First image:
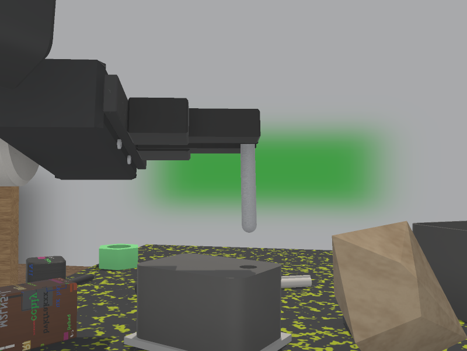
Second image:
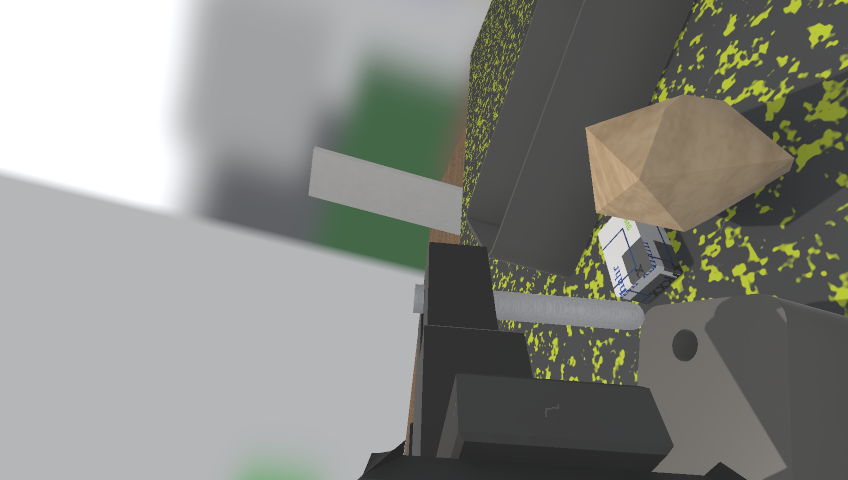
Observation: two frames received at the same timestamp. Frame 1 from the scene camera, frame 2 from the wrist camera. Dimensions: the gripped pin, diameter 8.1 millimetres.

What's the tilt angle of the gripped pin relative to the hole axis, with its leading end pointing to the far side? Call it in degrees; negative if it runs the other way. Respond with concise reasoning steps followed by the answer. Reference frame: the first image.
If it were straight, the gripped pin would be seen about 83° from end-on
It's seen about 95° from end-on
Its tail end leans 95 - 83 = 12° to the far side, so its leading end points to the near side
Final answer: -12

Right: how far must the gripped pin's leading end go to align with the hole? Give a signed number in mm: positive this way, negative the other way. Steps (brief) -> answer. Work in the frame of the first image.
Leading end at [249, 232], hole at [248, 266]
Gap along the axis ≈ 19.7 mm
Pushed straight in, it lands at [249, 269]
Its miss has a component of 0.8 px right
Scale that way ≈ 1.84 px/mm
Offset = 0.8 / 1.84 = 0.4 mm
Final answer: -0.4

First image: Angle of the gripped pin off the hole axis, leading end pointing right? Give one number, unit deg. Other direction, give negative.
2

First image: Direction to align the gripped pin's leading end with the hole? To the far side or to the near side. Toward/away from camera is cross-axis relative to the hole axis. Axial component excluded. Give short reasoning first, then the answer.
The first image: leading end at [249, 232], hole at [248, 266]
The second image: leading end at [642, 317], hole at [684, 345]
Let g be the gap along the axis, d the offset away from the first image's camera, and s the offset to the right in the first image
s ≈ 0.5 mm
In the first image it looks 18.1 mm out along the axis: 0.98 g + 0.19 d = 18.1
In the second image it looks -5.0 mm across the axis (down is positive): 0.65 d - 0.76 s = -5.0
Solving: g = 19.8 mm, d = -7.1 mm
Final answer: far side

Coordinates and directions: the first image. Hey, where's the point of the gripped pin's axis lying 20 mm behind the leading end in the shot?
[248, 195]

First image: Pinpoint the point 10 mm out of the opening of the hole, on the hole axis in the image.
[248, 248]

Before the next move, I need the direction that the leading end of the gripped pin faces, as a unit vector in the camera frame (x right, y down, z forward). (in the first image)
[0.01, 0.98, -0.20]

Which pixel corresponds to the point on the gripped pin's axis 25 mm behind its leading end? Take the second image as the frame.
[556, 310]

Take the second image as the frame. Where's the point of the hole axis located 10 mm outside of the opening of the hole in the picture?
[656, 338]

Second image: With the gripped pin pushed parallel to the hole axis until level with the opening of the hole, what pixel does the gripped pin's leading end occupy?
[700, 331]

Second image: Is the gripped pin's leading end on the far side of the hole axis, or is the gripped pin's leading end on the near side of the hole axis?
near side

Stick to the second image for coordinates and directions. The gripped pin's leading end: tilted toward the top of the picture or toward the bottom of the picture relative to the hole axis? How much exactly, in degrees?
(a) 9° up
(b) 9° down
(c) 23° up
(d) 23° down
a
